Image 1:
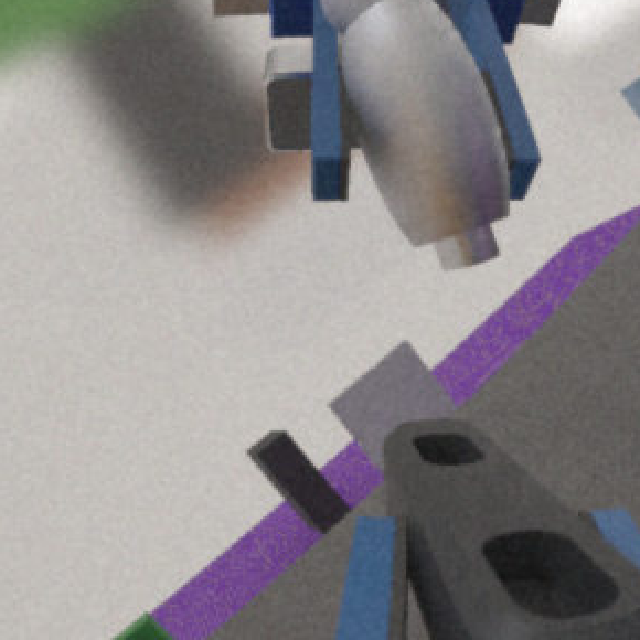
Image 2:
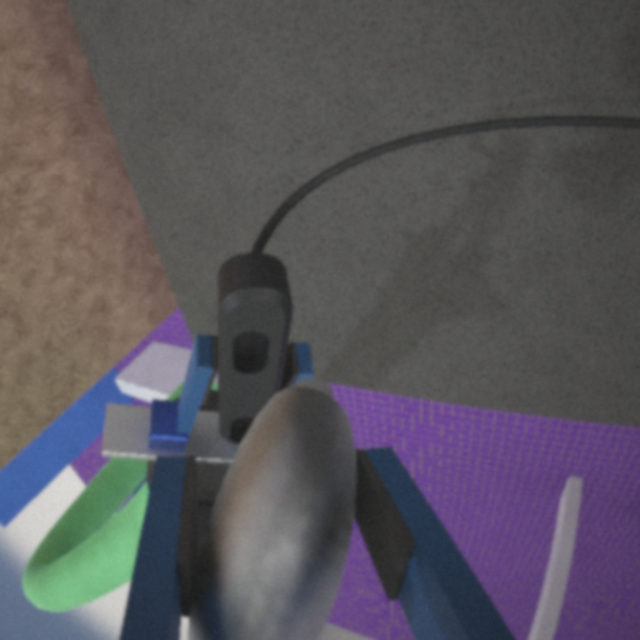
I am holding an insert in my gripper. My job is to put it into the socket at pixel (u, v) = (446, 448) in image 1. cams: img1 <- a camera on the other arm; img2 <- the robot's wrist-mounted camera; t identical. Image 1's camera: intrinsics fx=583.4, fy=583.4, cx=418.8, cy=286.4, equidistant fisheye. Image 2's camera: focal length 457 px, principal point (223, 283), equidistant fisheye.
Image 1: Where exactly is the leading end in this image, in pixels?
(470, 263)
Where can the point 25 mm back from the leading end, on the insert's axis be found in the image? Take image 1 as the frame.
(427, 140)
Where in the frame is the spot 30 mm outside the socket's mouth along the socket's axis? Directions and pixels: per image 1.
(442, 258)
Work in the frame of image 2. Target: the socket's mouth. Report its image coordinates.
(250, 353)
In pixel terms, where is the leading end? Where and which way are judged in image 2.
(314, 402)
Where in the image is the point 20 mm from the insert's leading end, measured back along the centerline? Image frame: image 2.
(292, 493)
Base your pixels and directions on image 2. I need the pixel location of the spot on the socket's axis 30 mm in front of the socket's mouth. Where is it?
(257, 452)
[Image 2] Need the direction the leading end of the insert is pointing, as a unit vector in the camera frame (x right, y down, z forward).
[0.30, -0.65, 0.70]
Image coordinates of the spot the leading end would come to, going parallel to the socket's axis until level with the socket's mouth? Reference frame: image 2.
(295, 299)
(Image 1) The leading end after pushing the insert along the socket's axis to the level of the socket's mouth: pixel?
(473, 415)
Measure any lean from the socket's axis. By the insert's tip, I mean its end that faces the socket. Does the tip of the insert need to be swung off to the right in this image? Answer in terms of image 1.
No.
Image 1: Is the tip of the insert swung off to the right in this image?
Yes.
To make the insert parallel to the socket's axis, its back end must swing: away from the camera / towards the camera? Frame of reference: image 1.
Away
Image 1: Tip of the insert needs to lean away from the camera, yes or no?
No
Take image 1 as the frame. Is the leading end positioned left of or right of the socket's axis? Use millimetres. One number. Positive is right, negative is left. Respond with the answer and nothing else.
5
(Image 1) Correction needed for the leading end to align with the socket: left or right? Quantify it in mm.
5 mm left
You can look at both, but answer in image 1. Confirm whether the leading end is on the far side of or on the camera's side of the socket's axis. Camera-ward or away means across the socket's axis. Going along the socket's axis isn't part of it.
Far side
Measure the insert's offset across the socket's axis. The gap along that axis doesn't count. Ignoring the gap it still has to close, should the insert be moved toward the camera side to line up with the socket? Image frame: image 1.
Yes
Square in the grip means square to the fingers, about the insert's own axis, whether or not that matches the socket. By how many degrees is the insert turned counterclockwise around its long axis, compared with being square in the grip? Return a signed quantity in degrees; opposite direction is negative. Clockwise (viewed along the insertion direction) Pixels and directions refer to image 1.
11
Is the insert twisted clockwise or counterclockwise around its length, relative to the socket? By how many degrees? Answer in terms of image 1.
11 degrees counterclockwise
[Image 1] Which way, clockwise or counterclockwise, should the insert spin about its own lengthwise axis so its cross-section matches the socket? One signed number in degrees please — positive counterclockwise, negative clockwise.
-11
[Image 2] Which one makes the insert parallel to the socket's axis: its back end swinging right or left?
Right
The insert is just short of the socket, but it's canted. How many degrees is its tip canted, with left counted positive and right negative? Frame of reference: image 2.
-18°
